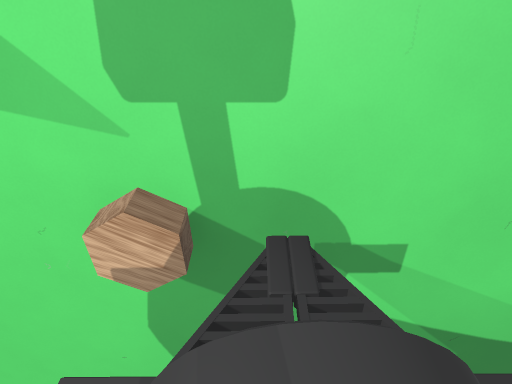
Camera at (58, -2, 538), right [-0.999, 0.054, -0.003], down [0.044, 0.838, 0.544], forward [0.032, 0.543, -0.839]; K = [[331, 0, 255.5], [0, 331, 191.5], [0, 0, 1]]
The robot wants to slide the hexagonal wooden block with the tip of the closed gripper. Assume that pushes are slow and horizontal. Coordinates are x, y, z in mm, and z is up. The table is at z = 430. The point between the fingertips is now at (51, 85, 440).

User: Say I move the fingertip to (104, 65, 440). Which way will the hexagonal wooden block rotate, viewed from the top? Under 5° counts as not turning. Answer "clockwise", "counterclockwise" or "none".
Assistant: counterclockwise
